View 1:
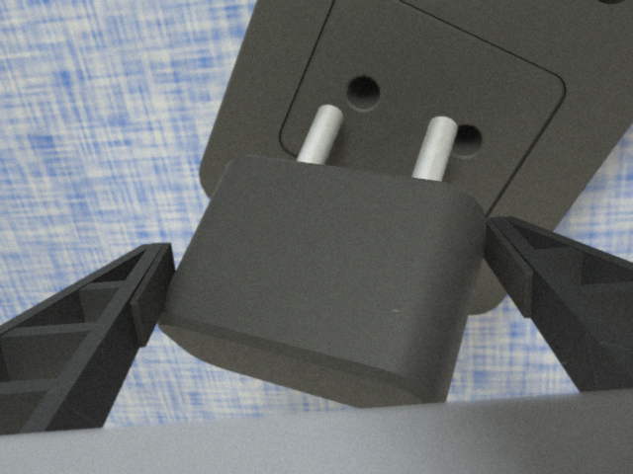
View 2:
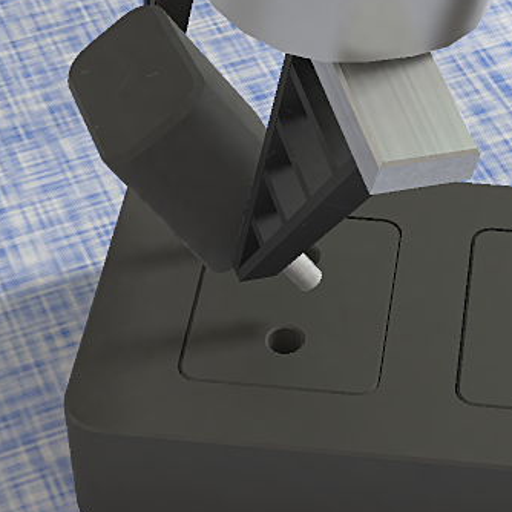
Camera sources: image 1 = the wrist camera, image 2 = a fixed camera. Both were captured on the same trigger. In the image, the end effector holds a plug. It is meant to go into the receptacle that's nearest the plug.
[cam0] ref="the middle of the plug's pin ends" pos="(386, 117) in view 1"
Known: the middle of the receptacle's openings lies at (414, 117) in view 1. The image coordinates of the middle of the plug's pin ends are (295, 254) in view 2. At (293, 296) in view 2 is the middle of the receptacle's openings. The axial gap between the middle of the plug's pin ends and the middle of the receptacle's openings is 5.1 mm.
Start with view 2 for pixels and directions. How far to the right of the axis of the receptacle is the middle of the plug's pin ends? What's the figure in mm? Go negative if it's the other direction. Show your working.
Tip at (295, 254), receptacle at (293, 296)
Gap along the axis ≈ 5.1 mm
Pushed straight in, it lands at (296, 276)
Its miss has a component of 3.1 px to the right
Scale that way ≈ 6.1 px/mm
Offset = 3.1 / 6.1 = 0.5 mm
Answer: 0.5

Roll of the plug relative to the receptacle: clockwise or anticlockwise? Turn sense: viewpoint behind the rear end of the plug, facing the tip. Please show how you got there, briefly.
Across its tip, its midline runs from (285, 262) to (305, 246)
Matched to the receptacle, that would run from (285, 258) to (305, 250)
So it's rolled about 29° anticlockwise
Answer: Anticlockwise

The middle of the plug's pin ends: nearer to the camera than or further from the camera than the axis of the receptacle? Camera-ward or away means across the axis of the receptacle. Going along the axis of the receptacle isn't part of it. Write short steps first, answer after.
View 2: tip at (295, 254), receptacle at (293, 296)
View 1: tip at (386, 117), receptacle at (414, 117)
Let g be the gap along the axis, d the offset away from view 2's camera, and s the offset to the right in view 2
s ≈ 0.5 mm
In view 2 it looks 6.9 mm out along the axis: 0.7 g + 0.72 d = 6.9
In view 1 it looks -4.4 mm across the axis (right is positive): -0.98 d + 0.18 s = -4.4
Solving: g = 5.1 mm, d = 4.6 mm
Answer: Further
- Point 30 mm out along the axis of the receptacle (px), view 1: (403, 195)
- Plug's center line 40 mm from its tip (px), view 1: (301, 347)
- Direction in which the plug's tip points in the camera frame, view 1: [0.33, -0.84, 0.42]
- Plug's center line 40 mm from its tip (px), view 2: (144, 94)
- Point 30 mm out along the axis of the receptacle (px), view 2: (289, 160)
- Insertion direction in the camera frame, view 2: [-0.01, 0.76, 0.65]
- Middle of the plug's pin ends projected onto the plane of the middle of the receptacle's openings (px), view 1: (388, 107)

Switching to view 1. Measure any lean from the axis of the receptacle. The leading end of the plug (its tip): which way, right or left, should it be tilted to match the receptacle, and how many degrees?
Left, 7°

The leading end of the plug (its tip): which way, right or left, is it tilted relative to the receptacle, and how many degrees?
Right, 7°

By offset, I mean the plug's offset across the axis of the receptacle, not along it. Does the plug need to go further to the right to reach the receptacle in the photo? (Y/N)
Y

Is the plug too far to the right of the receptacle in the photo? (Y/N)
N

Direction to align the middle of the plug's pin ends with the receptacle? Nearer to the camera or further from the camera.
Further

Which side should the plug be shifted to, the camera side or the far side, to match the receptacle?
The far side, 1.0 mm.
